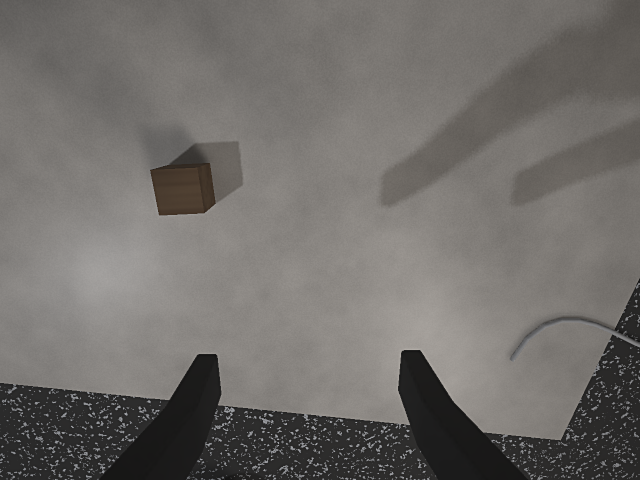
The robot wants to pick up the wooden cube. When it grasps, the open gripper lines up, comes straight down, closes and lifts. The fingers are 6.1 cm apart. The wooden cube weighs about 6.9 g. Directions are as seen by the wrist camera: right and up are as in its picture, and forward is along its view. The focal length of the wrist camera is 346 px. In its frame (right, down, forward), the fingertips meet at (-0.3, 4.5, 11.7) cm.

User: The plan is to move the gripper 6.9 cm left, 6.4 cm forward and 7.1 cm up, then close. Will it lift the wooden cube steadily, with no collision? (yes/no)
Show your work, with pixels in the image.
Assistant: Open fingertips: (122, 190) and (240, 190)
Their height above the table: 1.1 cm
Way in: clear.
The fingers overlap it by 1.2 cm from their tips.
Width at the pads: 2.2 cm
Once gripped, the pads press on it head-on.
Weight: about 6.9 g
Center of mass: (185, 188), 0.1 cm horizontally from the middle of where it's gripped
The pads can hold that.
Answer: yes

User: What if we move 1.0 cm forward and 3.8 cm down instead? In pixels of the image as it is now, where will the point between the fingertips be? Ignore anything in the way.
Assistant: (311, 466)

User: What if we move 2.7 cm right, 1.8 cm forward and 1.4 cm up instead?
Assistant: (381, 319)

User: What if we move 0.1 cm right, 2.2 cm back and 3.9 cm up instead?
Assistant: (313, 263)

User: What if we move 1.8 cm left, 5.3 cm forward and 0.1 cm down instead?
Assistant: (276, 333)

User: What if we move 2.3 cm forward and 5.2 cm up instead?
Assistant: (312, 224)

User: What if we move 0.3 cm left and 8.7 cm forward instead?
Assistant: (310, 316)

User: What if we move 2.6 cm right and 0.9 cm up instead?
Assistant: (386, 348)
